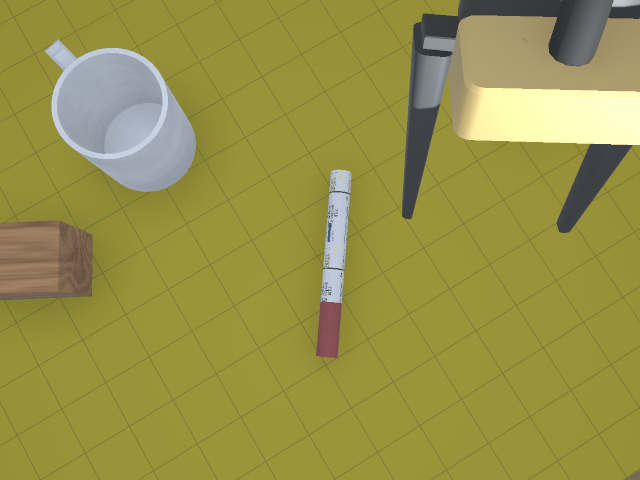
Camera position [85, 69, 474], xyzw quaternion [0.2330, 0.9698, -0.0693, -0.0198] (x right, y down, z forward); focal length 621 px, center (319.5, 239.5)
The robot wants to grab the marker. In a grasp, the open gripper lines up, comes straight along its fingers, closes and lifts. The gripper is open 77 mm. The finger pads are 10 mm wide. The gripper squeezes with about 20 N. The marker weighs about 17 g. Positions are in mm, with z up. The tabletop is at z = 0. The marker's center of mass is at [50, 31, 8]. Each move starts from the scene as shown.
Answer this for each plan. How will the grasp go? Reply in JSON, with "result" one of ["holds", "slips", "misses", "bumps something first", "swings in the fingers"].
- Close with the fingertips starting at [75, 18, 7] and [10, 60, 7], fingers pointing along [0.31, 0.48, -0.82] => {"result": "holds"}
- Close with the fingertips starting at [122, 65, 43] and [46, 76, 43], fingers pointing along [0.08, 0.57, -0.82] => {"result": "misses"}
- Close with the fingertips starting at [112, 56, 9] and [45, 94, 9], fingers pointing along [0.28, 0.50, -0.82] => {"result": "holds"}
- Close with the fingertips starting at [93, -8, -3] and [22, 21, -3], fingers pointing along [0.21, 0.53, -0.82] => {"result": "bumps something first"}
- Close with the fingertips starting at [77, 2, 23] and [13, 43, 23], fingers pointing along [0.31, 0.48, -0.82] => {"result": "misses"}
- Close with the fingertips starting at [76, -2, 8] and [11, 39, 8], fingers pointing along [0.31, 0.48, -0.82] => {"result": "holds"}
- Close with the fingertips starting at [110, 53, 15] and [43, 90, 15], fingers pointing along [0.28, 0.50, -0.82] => {"result": "slips"}
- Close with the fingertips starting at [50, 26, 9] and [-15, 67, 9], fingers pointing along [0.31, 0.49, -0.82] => {"result": "bumps something first"}
